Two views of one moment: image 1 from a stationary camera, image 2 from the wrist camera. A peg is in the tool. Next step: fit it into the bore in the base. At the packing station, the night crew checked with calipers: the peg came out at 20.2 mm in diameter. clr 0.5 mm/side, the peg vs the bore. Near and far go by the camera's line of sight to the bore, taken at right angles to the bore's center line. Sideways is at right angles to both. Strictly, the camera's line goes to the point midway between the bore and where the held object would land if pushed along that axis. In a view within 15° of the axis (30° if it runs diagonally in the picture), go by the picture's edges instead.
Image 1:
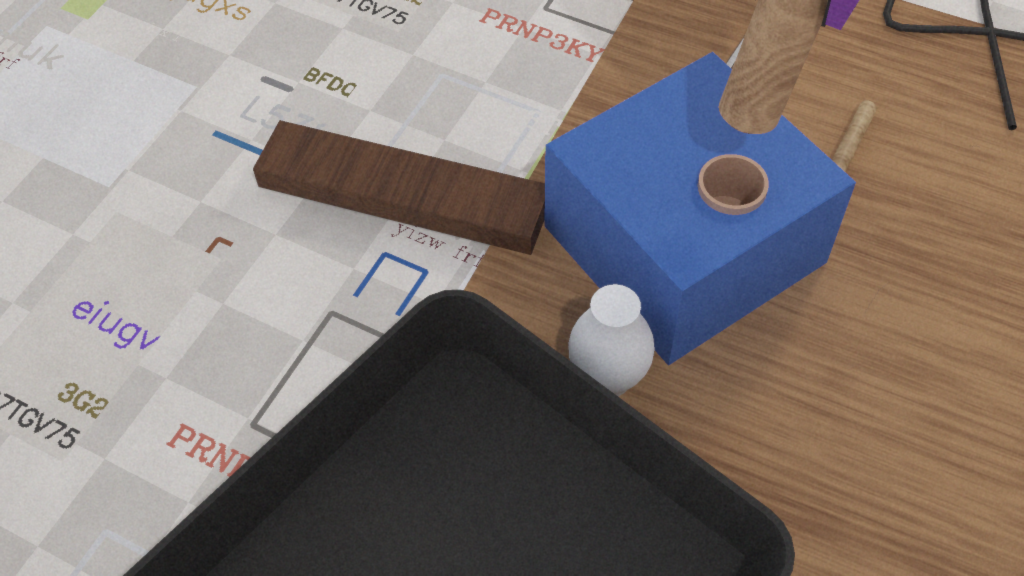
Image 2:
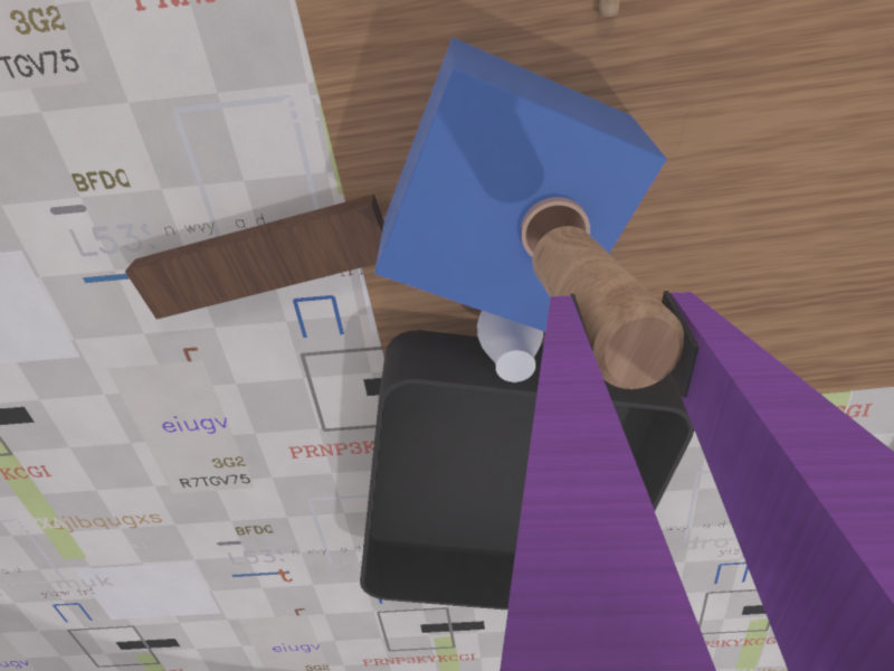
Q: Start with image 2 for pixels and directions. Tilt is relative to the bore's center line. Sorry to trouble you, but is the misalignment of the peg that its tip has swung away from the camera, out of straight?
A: Yes

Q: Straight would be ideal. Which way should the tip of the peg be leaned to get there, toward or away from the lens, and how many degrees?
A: Toward the lens, 8°

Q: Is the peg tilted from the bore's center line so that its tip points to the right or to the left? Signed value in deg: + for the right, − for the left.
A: -8

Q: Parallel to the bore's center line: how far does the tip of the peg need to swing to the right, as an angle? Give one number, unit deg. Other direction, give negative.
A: +8

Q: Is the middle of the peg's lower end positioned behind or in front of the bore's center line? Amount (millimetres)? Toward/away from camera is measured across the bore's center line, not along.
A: 5.6 mm in front

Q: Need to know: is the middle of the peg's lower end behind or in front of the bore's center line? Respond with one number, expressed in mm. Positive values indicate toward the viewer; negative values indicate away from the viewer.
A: +5.6
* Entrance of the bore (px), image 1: (733, 181)
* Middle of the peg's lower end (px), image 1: (746, 117)
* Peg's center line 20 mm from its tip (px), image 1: (765, 70)
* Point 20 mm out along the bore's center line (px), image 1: (742, 143)
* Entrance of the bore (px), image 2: (555, 233)
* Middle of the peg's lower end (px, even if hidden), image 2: (563, 256)
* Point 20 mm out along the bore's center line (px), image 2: (564, 260)
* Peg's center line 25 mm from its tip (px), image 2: (585, 283)
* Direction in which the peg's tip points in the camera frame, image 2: [-0.08, -0.41, 0.91]
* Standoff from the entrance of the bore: 26.9 mm
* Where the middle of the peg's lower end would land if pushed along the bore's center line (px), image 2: (551, 219)
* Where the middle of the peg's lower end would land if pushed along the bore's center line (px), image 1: (735, 168)

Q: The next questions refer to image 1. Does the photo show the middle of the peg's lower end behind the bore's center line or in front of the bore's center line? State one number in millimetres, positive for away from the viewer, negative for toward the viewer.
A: +5.6
